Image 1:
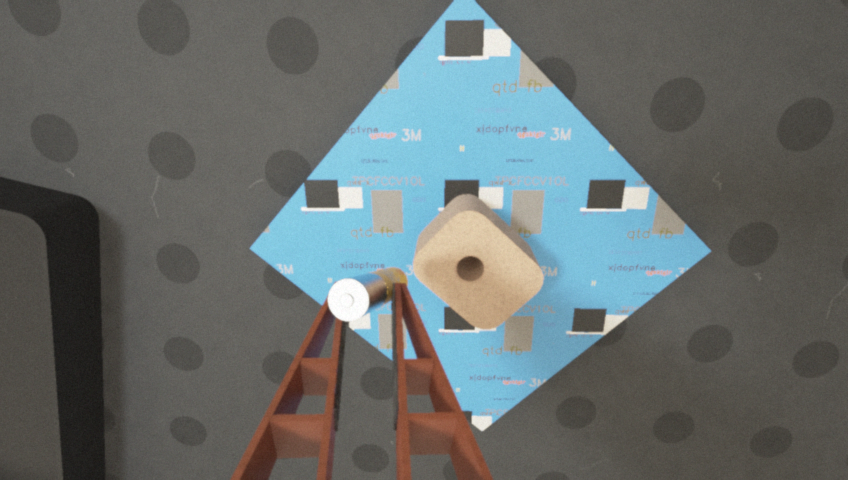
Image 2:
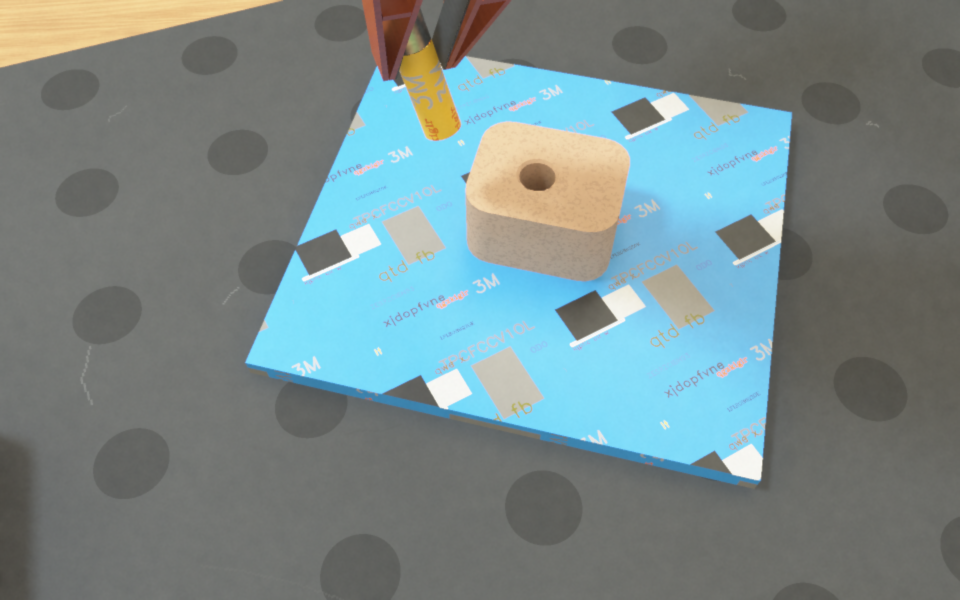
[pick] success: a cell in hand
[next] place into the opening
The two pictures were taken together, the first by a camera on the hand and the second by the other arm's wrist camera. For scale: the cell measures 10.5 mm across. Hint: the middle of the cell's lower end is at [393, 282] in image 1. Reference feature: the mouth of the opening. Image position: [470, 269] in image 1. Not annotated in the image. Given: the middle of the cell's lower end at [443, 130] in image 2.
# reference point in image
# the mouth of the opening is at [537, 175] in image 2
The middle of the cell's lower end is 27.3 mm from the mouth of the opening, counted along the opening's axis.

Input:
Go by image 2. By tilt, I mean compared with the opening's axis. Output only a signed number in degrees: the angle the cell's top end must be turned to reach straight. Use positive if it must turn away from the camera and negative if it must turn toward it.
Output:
-13
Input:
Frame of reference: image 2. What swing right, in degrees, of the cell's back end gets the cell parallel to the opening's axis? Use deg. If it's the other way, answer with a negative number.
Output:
+16
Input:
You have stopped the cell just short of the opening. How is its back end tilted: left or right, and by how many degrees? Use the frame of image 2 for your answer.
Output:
Left, 16°
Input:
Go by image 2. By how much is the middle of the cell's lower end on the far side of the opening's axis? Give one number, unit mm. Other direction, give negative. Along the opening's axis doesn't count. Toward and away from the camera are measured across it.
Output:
-7.6
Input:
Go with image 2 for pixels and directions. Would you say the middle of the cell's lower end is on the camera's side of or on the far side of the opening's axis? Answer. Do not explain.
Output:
Camera's side
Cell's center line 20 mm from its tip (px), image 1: [376, 288]
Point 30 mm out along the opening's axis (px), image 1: [474, 305]
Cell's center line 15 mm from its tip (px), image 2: [425, 83]
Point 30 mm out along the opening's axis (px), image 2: [543, 103]
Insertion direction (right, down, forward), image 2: [0.00, 0.53, 0.85]
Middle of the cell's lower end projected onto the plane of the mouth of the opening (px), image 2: [446, 193]
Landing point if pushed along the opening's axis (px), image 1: [401, 252]
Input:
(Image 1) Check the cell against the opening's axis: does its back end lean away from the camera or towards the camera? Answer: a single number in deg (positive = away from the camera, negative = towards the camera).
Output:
-19
